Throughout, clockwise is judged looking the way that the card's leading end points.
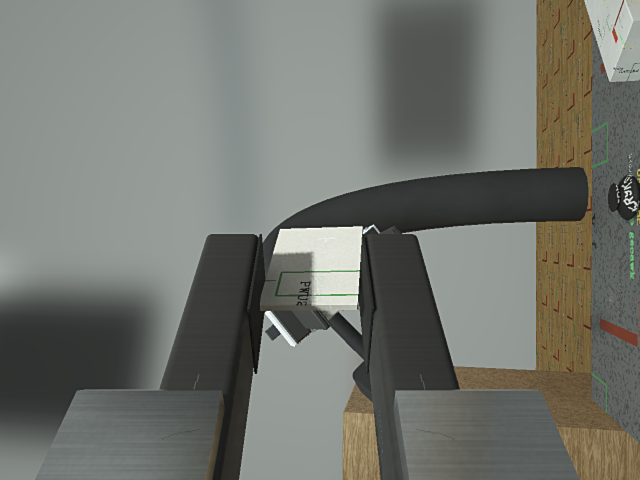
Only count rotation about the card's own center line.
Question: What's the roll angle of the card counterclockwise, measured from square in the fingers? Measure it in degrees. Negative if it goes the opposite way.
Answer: 7
